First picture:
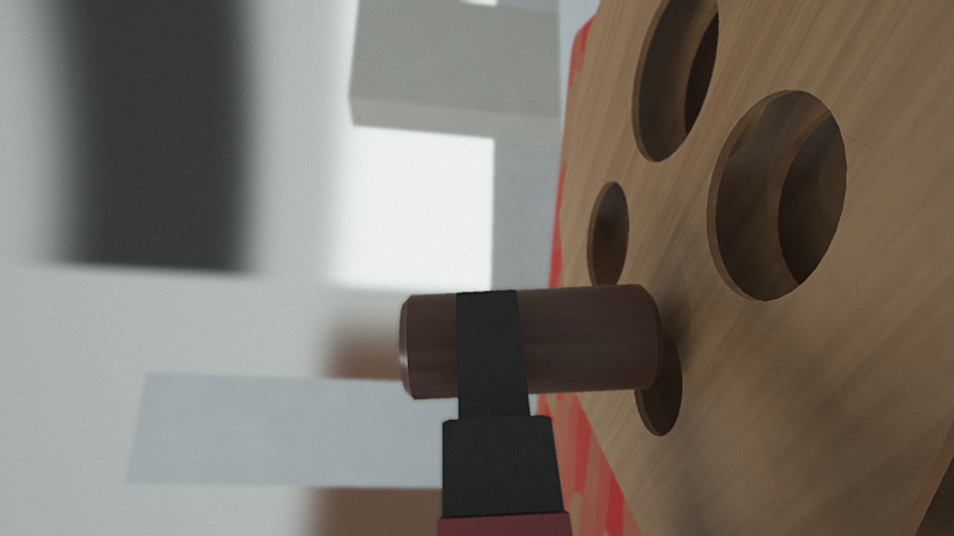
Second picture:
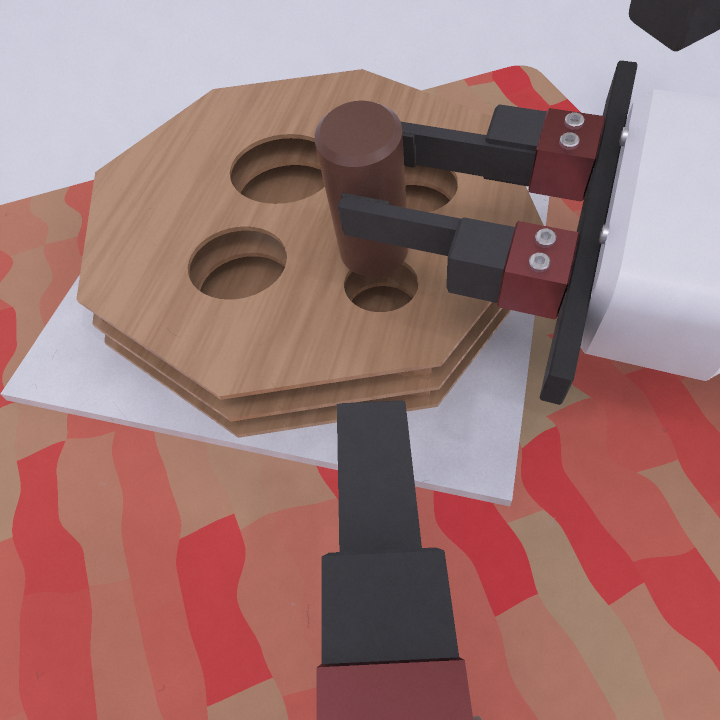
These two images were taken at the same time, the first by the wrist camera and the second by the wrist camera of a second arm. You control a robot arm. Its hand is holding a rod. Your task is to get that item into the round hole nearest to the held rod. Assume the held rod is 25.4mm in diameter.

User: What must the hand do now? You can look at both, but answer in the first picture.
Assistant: Tilt the rod's tail end 5° up in the image and 8° towards the camera, pivoting on its tip. Move the rod 10.9 mm down in the image and 5.5 mm away from the camera. Then push it straight in.
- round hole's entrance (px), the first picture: [655, 380]
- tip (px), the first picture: [648, 335]
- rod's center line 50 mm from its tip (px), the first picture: [441, 345]
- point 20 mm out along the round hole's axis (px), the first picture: [578, 377]
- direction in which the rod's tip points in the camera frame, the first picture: [1.00, -0.05, 0.01]
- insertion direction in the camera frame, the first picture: [0.99, 0.06, 0.12]
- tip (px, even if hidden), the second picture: [374, 250]
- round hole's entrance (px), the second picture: [381, 283]
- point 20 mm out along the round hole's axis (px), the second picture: [379, 243]
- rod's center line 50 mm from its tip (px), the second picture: [360, 150]
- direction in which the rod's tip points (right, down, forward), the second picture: [0.10, 0.44, 0.89]
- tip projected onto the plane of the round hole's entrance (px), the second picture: [374, 259]
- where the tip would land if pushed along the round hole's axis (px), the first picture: [665, 336]
